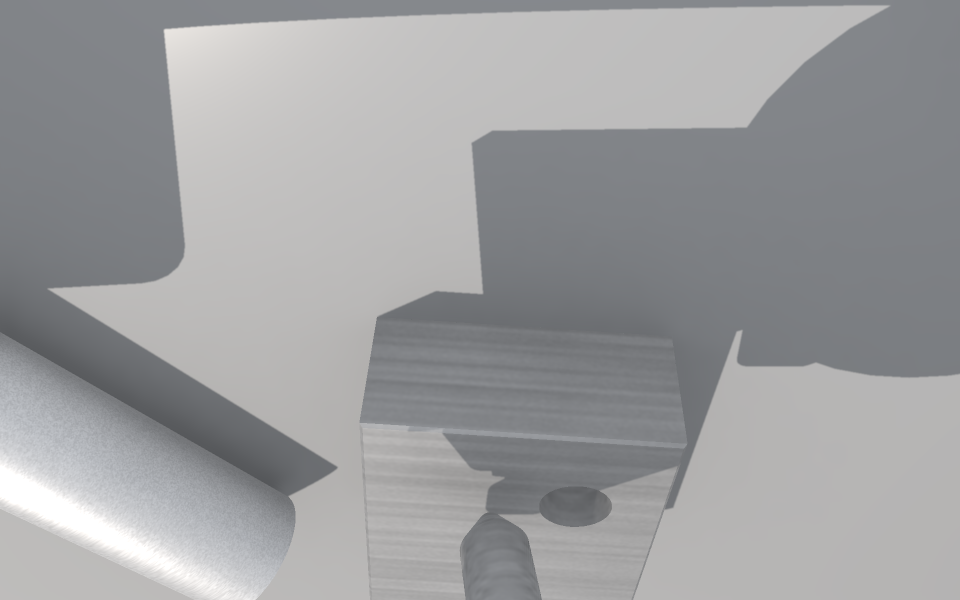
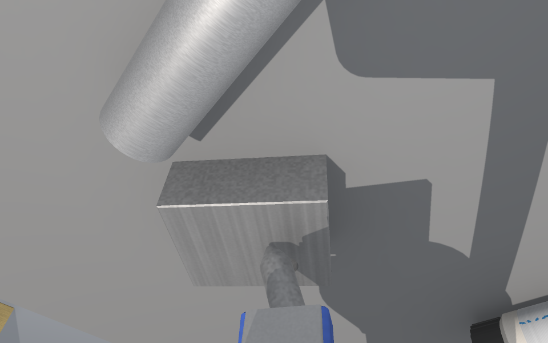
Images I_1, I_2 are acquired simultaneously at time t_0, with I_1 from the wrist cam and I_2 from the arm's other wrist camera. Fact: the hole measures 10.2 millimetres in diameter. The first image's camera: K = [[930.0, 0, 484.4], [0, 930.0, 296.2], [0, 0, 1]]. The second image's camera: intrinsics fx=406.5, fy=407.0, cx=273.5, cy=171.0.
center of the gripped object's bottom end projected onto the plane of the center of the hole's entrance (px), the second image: [271, 243]
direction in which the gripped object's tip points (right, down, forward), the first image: [-0.11, -0.46, 0.88]
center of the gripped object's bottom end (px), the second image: [270, 247]
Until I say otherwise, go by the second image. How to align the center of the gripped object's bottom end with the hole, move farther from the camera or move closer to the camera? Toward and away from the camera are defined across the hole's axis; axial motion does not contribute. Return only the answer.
farther
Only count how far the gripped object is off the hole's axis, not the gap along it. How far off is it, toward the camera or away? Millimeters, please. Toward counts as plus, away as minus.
+11.3 mm
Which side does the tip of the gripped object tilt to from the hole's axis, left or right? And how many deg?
18.4° left
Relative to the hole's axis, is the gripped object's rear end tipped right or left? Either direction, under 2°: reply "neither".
right
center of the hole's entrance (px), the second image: [282, 265]
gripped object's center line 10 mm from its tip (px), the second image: [279, 277]
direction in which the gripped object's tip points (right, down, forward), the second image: [-0.25, -0.73, 0.64]
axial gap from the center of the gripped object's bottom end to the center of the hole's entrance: 1.6 mm
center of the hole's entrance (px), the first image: [575, 507]
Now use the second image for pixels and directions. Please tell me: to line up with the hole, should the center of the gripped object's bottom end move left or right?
right
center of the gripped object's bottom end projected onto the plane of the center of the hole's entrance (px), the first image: [490, 510]
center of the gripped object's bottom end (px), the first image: [489, 520]
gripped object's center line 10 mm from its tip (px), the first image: [498, 571]
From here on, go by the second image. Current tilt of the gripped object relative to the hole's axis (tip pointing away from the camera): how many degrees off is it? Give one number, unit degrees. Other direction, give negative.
-4.9
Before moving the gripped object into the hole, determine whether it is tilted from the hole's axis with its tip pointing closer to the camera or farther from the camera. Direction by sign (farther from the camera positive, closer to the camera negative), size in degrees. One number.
-4.9
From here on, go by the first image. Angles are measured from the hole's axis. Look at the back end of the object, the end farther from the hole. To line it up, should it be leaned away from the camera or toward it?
Away
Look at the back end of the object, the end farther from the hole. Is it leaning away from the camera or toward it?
Toward it
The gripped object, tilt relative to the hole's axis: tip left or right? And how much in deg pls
9.0° left
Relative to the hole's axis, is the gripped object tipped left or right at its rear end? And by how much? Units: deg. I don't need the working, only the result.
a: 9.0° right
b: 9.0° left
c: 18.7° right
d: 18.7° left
a
